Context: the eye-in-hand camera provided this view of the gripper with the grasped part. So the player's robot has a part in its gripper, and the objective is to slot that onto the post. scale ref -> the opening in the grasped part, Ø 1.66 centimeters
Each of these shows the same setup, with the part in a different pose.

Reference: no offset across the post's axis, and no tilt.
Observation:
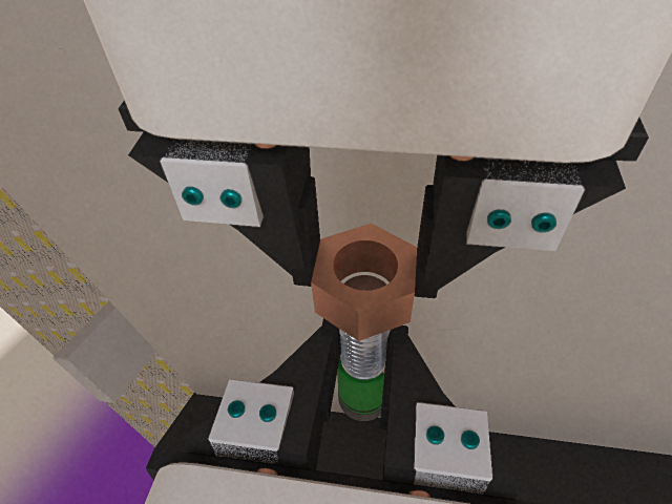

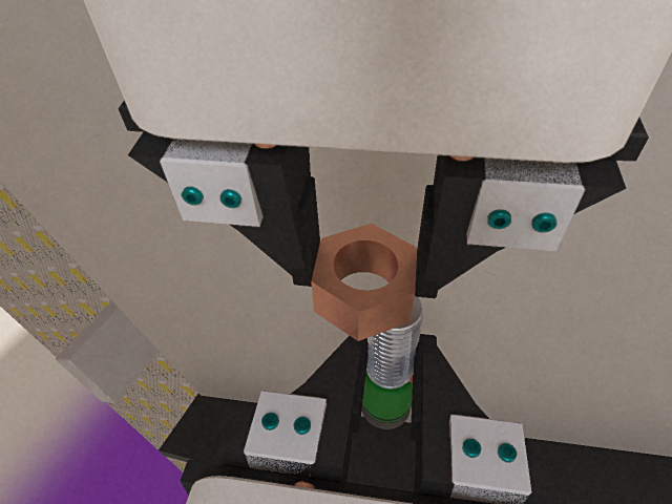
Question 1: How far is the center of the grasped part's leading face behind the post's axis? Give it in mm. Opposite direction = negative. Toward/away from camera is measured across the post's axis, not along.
1.5

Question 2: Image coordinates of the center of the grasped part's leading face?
(364, 295)

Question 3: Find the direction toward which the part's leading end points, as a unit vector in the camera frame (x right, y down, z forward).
[0.02, 0.66, 0.75]

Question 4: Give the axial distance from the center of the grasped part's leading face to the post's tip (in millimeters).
2.0 mm

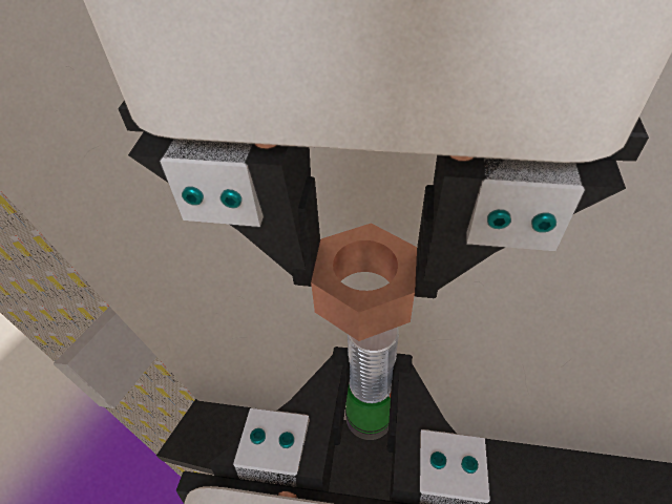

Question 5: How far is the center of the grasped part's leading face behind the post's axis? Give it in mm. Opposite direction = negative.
0.2

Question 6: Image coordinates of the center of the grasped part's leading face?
(364, 295)

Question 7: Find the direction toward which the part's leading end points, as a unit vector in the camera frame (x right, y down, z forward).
[0.04, 0.65, 0.76]

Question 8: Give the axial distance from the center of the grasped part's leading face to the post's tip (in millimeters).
17.2 mm

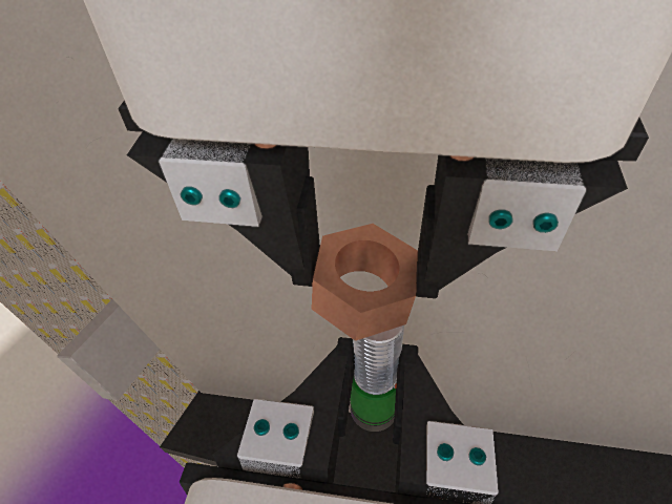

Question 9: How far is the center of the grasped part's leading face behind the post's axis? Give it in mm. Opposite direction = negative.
-0.5

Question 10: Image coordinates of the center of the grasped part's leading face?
(361, 294)

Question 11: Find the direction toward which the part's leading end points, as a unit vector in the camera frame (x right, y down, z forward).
[-0.07, 0.64, 0.77]

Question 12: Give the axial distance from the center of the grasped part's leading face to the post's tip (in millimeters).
13.2 mm

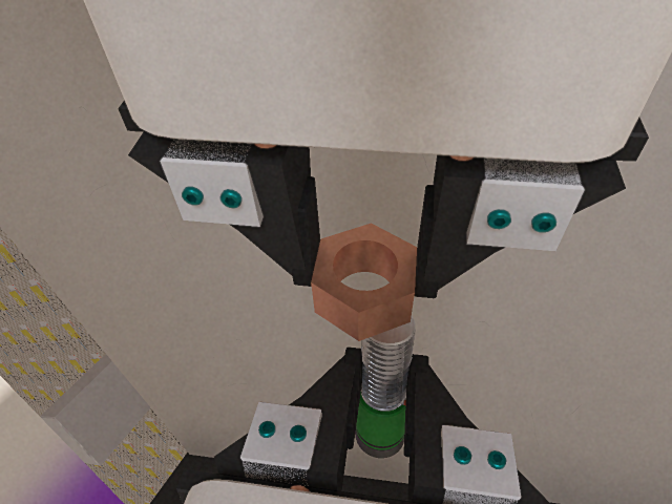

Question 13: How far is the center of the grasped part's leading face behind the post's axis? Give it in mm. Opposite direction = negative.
0.3

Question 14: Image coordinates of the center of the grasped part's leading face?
(364, 295)

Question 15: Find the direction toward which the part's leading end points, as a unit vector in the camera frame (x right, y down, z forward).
[0.04, 0.65, 0.76]

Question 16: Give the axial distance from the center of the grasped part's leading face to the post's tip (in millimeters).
10.9 mm

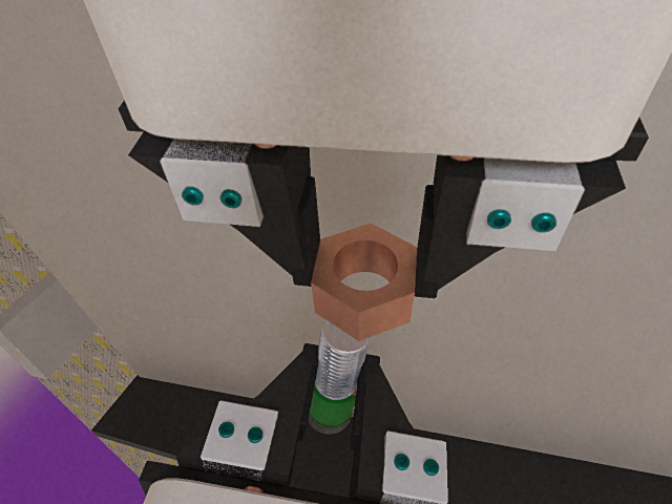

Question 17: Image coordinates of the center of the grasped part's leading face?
(364, 295)

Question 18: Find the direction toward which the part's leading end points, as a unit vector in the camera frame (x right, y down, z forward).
[0.04, 0.65, 0.76]

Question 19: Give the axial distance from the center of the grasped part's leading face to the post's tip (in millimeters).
19.9 mm

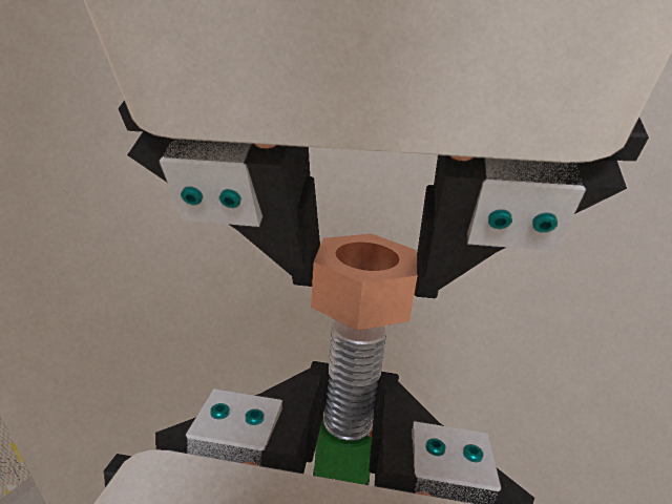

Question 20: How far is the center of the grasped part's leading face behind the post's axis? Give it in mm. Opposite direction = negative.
-0.1

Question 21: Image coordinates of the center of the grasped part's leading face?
(362, 300)

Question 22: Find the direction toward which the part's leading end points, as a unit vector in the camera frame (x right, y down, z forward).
[-0.08, 0.90, 0.44]

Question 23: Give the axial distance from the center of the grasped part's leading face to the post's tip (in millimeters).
8.5 mm

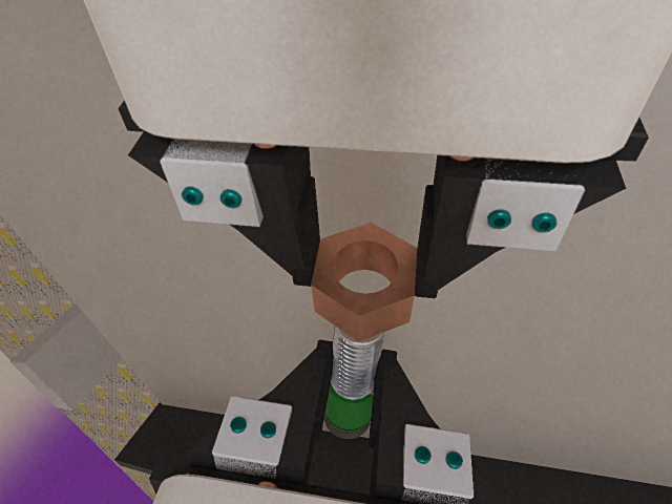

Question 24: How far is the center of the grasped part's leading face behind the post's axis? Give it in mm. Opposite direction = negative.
-0.1

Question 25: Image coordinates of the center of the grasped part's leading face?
(364, 294)

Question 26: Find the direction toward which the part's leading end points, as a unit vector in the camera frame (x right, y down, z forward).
[0.03, 0.61, 0.80]

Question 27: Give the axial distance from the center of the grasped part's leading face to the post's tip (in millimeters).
13.7 mm
